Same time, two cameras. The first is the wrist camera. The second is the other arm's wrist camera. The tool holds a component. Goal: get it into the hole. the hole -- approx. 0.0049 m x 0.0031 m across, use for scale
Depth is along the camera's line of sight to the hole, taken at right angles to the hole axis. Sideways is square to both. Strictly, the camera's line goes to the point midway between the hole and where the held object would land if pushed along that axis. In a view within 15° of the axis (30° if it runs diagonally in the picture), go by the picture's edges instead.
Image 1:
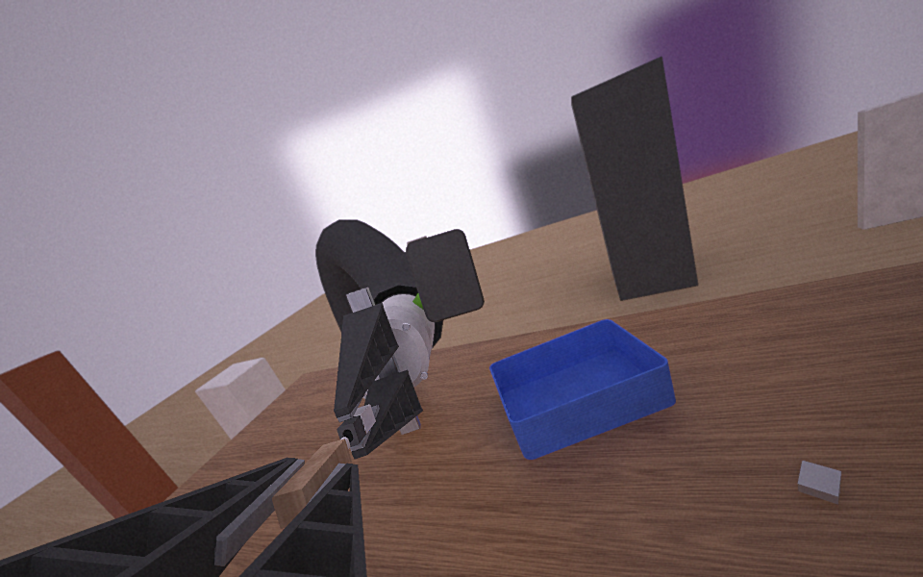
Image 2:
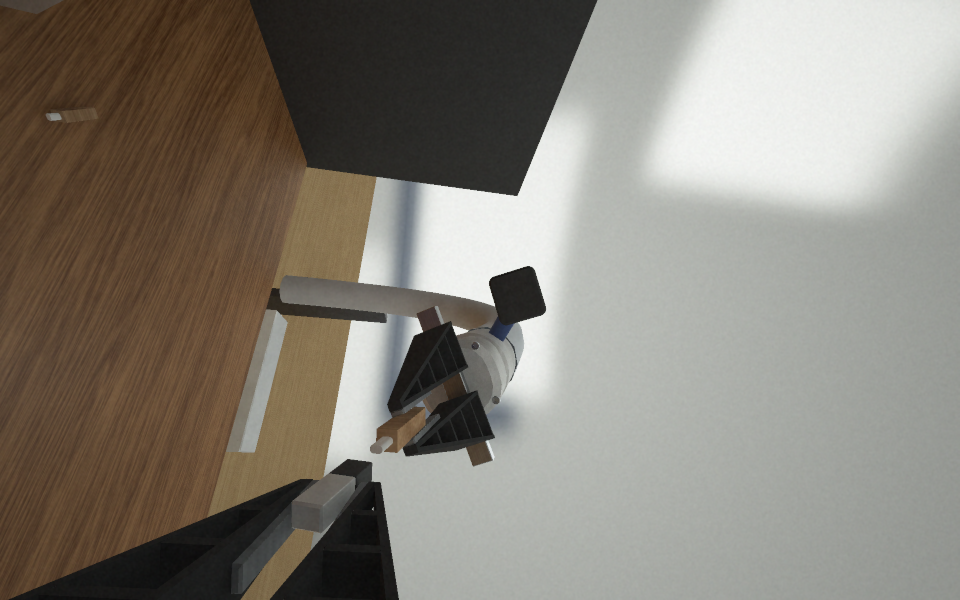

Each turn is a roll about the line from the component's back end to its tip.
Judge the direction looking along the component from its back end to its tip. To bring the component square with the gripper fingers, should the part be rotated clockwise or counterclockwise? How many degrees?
Clockwise, 22°
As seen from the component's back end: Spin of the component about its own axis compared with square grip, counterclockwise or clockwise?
Counterclockwise
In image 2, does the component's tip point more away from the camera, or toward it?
Toward
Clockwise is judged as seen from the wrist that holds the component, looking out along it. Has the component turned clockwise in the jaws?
No
